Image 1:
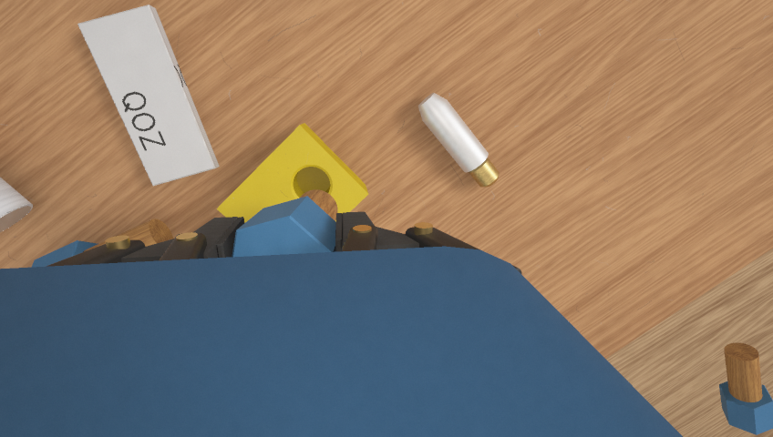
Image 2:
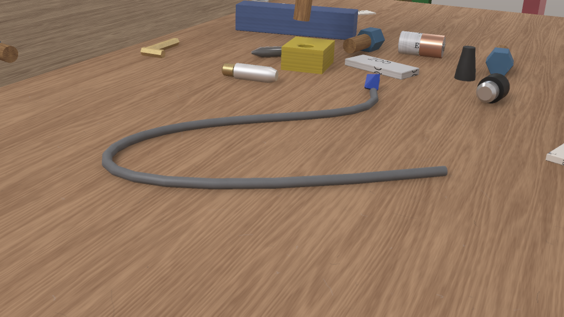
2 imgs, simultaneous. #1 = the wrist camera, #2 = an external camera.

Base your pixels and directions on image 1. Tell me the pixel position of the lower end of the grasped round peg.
(317, 210)

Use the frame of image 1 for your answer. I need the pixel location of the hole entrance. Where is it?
(311, 185)

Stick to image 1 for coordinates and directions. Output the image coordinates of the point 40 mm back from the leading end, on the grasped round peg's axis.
(295, 242)

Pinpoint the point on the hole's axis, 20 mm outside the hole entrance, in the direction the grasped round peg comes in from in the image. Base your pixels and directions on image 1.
(308, 194)

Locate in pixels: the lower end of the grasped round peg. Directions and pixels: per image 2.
(301, 19)

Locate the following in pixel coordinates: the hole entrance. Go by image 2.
(305, 45)

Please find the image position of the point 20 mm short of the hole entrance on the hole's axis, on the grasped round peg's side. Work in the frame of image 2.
(306, 26)

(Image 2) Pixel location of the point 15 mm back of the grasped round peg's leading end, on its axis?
(303, 5)

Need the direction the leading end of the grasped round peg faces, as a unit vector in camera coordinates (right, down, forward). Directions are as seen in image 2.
[-0.13, 0.93, 0.35]

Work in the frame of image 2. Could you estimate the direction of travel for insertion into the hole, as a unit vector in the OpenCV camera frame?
[-0.04, 0.92, 0.39]

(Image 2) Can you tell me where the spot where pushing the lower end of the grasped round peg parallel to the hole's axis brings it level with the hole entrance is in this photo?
(300, 44)

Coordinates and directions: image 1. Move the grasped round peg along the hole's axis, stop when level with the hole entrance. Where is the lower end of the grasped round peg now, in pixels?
(320, 196)

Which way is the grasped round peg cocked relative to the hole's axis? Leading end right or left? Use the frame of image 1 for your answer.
right

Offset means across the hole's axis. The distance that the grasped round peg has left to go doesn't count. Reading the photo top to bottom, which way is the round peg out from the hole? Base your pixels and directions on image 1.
Toward the bottom

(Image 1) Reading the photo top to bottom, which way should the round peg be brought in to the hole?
Toward the top

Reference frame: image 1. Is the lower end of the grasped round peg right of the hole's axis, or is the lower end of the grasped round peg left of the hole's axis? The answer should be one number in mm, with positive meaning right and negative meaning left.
3.8

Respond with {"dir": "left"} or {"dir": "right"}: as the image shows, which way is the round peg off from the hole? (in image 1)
{"dir": "right"}

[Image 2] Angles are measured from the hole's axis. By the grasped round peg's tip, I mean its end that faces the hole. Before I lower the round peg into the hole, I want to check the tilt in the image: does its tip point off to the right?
No

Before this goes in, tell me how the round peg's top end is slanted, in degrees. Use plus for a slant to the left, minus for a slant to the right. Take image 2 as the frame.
-5°

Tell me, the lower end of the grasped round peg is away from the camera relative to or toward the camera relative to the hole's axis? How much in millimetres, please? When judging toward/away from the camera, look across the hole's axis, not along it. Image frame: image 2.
away, 2.4 mm

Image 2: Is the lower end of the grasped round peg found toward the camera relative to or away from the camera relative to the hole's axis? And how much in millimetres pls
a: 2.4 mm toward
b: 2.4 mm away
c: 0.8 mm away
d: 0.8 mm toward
b

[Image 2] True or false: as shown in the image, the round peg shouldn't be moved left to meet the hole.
True
